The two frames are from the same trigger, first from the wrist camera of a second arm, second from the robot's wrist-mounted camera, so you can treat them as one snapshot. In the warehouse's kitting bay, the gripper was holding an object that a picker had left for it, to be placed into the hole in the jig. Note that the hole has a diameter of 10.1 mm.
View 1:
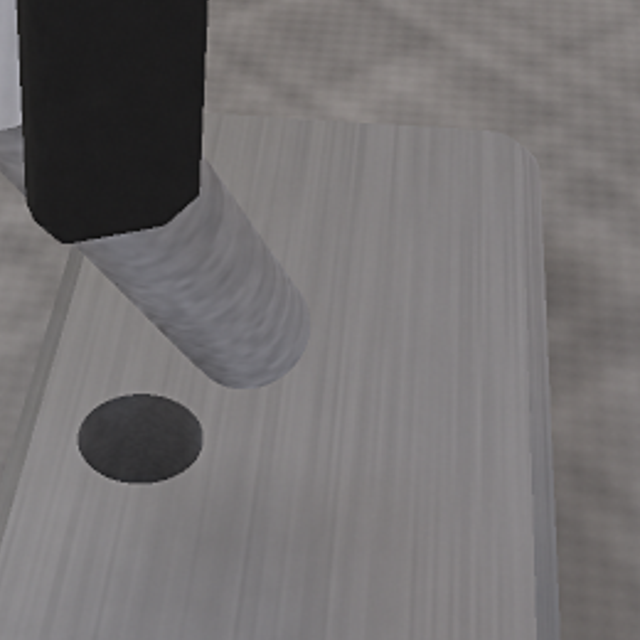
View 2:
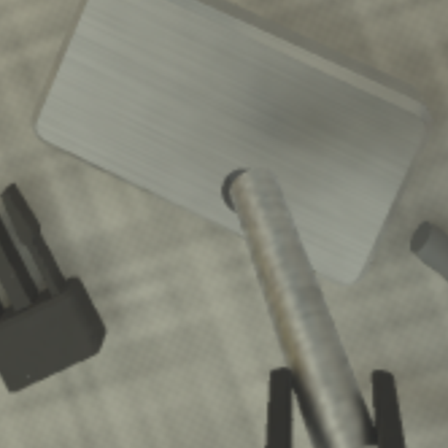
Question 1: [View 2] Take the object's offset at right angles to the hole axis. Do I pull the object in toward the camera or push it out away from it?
Push it out away from the camera, 8.1 mm.
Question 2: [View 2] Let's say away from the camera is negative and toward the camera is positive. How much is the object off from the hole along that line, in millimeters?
+8.1 mm
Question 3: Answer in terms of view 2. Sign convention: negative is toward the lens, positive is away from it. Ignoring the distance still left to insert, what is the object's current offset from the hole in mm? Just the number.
-8.1
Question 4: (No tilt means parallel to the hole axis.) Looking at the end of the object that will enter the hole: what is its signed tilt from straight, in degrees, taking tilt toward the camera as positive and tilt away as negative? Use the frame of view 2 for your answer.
23°
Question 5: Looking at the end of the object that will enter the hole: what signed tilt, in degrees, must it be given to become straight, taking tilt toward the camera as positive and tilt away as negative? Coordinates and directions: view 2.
-23°
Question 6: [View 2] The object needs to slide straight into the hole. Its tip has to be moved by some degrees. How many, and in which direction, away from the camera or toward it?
23 degrees, away from the camera.
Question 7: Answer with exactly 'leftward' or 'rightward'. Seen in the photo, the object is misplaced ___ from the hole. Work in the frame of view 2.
rightward
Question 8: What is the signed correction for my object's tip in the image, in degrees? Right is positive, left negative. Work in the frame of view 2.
25°
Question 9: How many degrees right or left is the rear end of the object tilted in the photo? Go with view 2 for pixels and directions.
25° right.
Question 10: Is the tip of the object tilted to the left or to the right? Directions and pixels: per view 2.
The tip is tilted to the left.
